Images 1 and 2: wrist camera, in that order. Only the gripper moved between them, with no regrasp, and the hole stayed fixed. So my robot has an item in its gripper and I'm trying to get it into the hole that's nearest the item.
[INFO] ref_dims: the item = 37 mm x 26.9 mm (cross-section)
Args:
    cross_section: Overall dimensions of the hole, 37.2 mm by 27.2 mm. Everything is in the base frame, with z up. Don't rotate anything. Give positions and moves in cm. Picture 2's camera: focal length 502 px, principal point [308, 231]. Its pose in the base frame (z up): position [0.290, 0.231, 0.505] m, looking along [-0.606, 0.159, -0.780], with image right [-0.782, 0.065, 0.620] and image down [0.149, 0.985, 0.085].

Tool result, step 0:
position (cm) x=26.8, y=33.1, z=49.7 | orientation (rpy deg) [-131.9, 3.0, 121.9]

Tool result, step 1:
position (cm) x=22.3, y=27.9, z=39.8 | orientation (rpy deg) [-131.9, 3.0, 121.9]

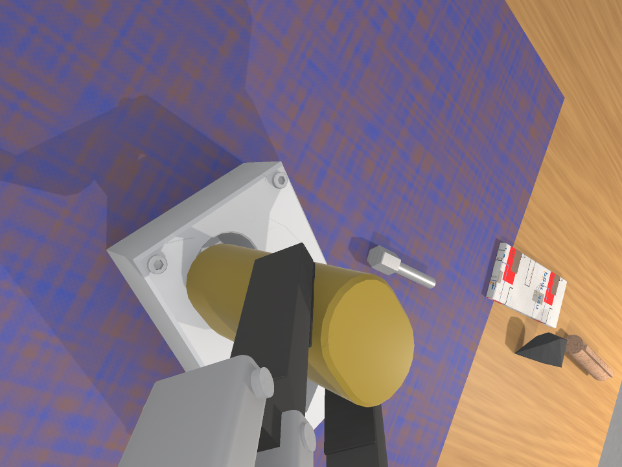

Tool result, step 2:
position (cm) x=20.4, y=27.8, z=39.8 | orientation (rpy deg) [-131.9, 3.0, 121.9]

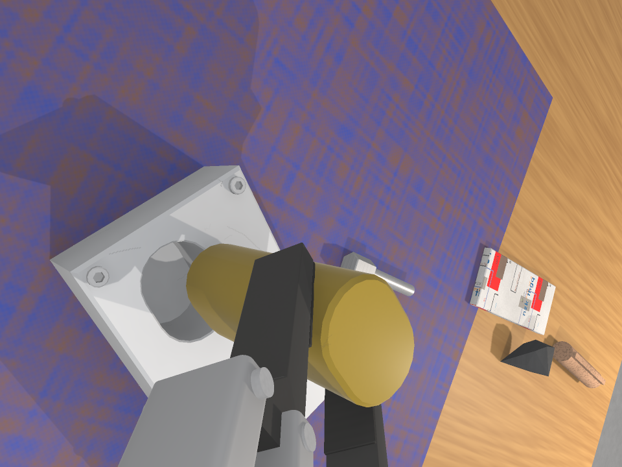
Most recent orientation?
[-131.9, 3.0, 121.9]
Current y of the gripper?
27.8
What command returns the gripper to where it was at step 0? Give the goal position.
x=26.8, y=33.1, z=49.7
